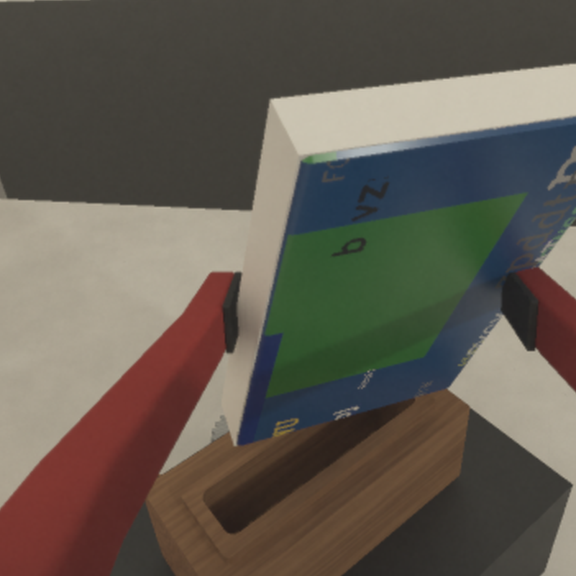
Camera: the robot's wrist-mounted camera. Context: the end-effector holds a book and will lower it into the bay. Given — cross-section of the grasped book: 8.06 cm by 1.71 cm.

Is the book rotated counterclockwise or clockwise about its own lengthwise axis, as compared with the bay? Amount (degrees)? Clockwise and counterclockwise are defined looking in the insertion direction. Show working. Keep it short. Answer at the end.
Across its tip, its midline runs from (331, 375) to (348, 414)
Matched to the bay, that would run from (325, 377) to (353, 411)
So it's rolled about 18° clockwise
Final answer: Clockwise, 18 degrees
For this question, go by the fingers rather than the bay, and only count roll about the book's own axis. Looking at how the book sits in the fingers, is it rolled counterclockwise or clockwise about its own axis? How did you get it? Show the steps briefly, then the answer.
Across its tip, its midline runs from (331, 375) to (348, 414)
Square in the fingers, that would run from (338, 374) to (340, 415)
So it's rolled about 21° counterclockwise
Final answer: Counterclockwise
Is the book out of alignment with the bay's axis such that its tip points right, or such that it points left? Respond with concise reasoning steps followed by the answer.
Tip at (339, 394)
50 mm back along its center line: (376, 315)
If it were straight, that would be at (337, 282)
The difference has a component of 36.3 px right
At about 3.45 px/mm, that's 36.3 / 3.45 = 10.5 mm
Its tail end leans asin(10.5 / 50) = 12° that way, so its tip points left
Final answer: Left
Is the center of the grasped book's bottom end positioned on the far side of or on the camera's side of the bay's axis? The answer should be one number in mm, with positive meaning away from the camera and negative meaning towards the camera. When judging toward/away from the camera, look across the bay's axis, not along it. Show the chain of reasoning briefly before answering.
Tip at (339, 394), bay at (314, 444)
Gap along the axis ≈ 11.9 mm
Pushed straight in, it lands at (340, 417)
Its miss has a component of 27.8 px away from the camera
Scale that way ≈ 2.39 px/mm
Offset = 27.8 / 2.39 = 11.6 mm
Final answer: 11.6
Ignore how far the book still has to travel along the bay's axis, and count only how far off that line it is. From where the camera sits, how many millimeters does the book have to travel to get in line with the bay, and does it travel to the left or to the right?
9.1 mm, to the left
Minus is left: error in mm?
9.1 mm
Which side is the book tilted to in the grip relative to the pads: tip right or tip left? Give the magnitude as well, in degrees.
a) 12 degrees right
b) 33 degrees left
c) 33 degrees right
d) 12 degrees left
d
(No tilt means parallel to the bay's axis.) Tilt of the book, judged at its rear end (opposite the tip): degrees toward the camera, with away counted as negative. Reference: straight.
15°
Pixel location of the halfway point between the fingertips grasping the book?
(369, 290)
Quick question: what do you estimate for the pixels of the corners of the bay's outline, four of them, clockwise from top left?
(198, 495), (381, 370), (418, 399), (230, 538)
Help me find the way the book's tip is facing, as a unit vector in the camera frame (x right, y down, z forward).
[-0.12, 0.64, 0.76]
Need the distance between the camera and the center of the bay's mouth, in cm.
23.1 cm
